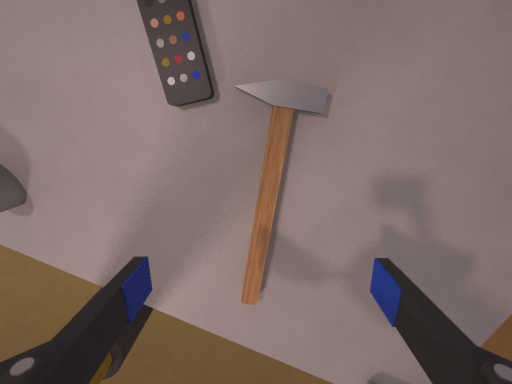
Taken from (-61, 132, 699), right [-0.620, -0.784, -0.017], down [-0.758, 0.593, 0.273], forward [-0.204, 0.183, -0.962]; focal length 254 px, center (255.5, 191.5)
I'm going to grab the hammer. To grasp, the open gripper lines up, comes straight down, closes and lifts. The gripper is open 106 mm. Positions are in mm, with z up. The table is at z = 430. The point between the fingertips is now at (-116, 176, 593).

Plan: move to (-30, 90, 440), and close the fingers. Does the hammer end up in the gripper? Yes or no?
No

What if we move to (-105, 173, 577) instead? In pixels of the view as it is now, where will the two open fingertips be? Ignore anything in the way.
(152, 238) and (352, 239)

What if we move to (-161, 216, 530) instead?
(187, 293) and (323, 294)
